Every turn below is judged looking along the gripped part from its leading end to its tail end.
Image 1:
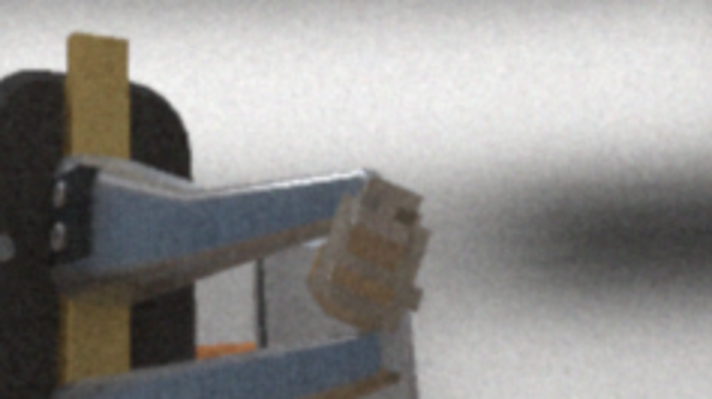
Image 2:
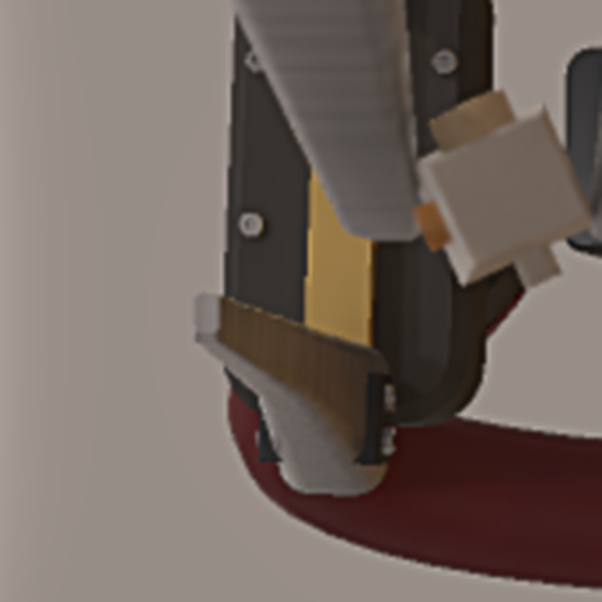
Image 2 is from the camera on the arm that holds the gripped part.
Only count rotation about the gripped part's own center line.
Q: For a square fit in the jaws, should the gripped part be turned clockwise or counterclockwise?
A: Counterclockwise
